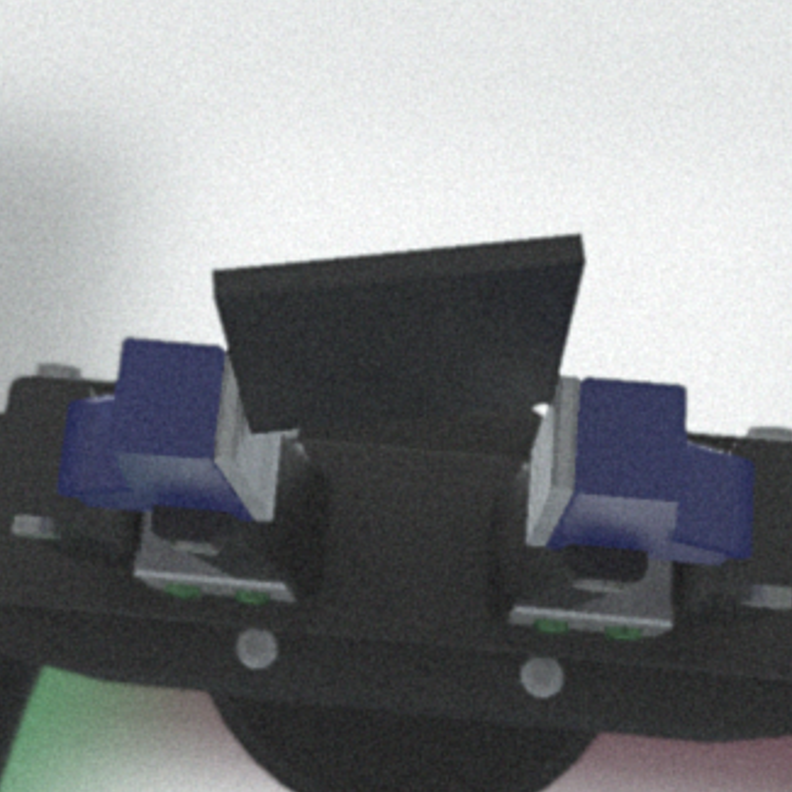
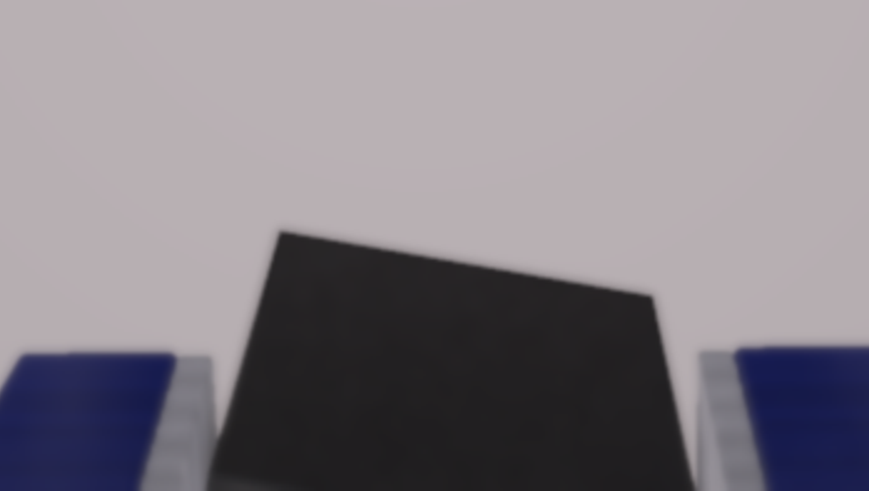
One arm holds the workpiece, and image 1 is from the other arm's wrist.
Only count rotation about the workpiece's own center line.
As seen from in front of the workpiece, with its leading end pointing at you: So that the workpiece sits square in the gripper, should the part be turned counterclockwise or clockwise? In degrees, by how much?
11° clockwise
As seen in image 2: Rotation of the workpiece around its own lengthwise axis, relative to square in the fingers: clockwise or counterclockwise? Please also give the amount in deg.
11° clockwise
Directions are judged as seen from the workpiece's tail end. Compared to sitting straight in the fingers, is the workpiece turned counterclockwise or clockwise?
clockwise
